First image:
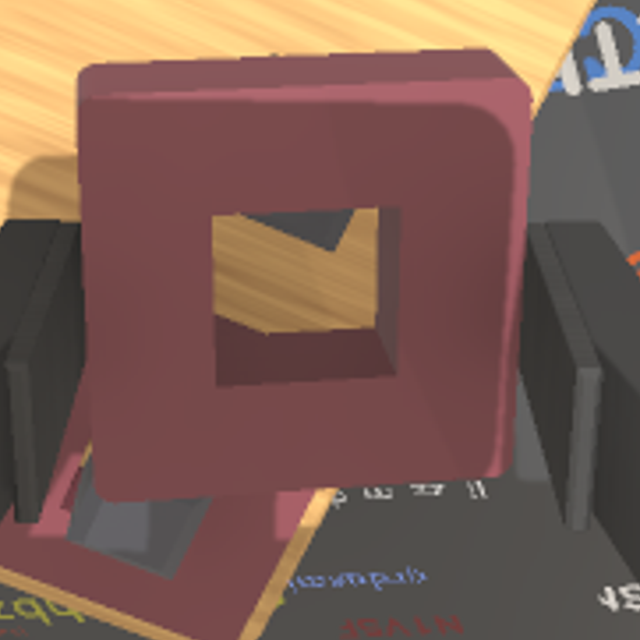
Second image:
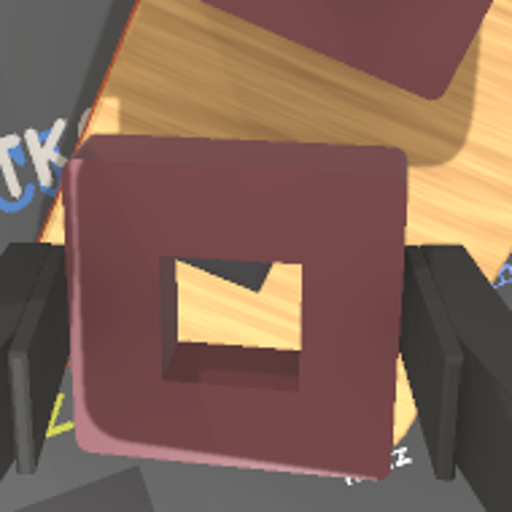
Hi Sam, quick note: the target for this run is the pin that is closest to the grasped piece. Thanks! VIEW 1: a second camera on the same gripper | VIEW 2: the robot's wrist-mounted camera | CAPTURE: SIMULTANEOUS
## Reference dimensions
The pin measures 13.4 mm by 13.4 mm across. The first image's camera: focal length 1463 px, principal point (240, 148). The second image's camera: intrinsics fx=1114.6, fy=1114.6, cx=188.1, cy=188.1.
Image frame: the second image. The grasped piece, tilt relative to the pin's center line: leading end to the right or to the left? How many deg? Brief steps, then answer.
Leading end at (241, 287)
10 mm back along its center line: (229, 324)
If it were straight, that would be at (242, 324)
The difference has a component of 12.8 px to the left
At about 8.79 px/mm, that's 12.8 / 8.79 = 1.5 mm
Its tail end leans asin(1.5 / 10) = 9° that way, so its leading end points to the right
=> Right, 9 degrees

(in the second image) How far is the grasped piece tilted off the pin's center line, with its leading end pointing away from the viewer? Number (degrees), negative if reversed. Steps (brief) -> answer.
Leading end at (241, 287)
10 mm back along its center line: (229, 324)
If it were straight, that would be at (242, 324)
The difference has a component of 1.0 px away from the viewer
At about 7.89 px/mm, that's 1.0 / 7.89 = 0.1 mm
Its tail end leans asin(0.1 / 10) = 1° that way, so its leading end points toward the viewer
=> -1

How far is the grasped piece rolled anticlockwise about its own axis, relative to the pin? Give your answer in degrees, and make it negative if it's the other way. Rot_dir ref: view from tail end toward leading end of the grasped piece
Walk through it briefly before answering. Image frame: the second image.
Across its leading end, its midline runs from (91, 276) to (400, 298)
Matched to the pin, that would run from (101, 220) to (383, 353)
So it's rolled about 24° anticlockwise
=> 24

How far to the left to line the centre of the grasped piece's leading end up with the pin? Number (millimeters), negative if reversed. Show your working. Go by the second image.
Leading end at (241, 287), pin at (234, 240)
Gap along the axis ≈ 16.4 mm
Pushed straight on, it lands at (241, 235)
Its miss has a component of 7.0 px to the right
Scale that way ≈ 7.35 px/mm
Offset = 7.0 / 7.35 = 1.0 mm
=> 1.0
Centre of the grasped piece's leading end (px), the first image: (291, 253)
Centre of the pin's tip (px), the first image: (301, 182)
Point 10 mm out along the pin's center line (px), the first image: (301, 219)
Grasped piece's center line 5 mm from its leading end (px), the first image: (298, 275)
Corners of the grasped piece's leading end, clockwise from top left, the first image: (74, 63), (501, 46), (483, 422), (93, 447)
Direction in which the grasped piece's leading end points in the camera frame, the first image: [-0.11, -0.32, 0.94]
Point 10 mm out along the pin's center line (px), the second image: (234, 270)
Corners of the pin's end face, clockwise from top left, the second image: (216, 197), (280, 224), (251, 282), (188, 256)
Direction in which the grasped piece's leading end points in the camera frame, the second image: [0.18, -0.35, 0.92]
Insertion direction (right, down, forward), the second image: [0.04, -0.34, 0.94]
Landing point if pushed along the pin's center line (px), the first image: (292, 188)

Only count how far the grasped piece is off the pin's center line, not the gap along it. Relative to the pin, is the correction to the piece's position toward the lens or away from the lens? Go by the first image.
Toward the lens

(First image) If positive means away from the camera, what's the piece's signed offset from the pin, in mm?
+0.7 mm
